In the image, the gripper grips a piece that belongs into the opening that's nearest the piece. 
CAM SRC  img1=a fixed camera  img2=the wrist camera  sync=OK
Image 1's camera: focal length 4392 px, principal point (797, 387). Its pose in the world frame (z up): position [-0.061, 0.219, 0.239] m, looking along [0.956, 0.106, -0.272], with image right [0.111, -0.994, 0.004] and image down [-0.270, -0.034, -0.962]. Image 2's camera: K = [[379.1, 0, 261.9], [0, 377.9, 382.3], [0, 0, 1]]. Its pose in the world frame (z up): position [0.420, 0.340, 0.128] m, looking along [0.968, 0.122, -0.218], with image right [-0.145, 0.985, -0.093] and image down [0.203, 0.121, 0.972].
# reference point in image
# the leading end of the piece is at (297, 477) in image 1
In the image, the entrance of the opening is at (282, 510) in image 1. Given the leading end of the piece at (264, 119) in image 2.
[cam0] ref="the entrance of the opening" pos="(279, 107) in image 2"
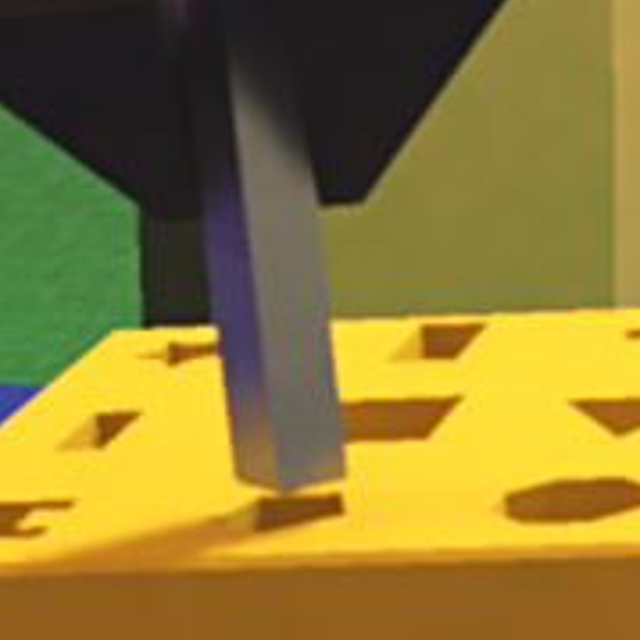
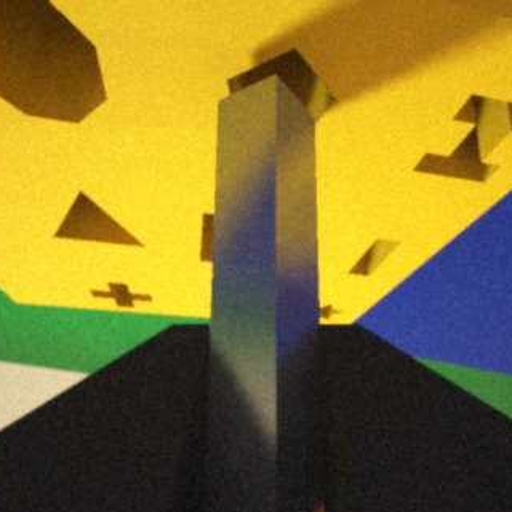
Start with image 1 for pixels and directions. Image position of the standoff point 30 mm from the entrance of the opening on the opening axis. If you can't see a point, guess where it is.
(256, 288)
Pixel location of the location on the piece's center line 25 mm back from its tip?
(275, 291)
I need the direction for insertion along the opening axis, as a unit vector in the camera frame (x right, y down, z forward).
[0.08, 0.96, 0.26]
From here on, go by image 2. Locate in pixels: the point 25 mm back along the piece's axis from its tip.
(263, 260)
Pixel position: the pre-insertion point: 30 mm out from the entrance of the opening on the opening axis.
(280, 268)
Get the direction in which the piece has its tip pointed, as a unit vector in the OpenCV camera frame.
[0.01, -0.98, 0.20]
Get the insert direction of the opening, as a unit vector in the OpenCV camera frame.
[0.01, -0.98, 0.20]
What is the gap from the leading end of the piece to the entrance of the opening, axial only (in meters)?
0.005
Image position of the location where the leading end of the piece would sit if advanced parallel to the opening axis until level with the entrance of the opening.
(264, 94)
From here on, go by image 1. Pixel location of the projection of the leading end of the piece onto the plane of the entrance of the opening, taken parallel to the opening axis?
(301, 513)
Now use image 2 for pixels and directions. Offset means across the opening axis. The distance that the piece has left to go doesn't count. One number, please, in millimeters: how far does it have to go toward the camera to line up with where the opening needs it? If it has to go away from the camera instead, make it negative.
-2 mm
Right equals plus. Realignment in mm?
3 mm
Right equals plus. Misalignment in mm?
-3 mm
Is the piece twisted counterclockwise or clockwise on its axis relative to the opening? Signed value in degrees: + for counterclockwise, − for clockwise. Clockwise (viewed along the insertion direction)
0.0
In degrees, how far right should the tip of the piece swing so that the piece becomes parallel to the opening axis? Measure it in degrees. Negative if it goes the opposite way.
-0.1
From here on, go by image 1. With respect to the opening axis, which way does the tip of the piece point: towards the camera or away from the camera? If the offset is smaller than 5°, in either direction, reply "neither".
neither
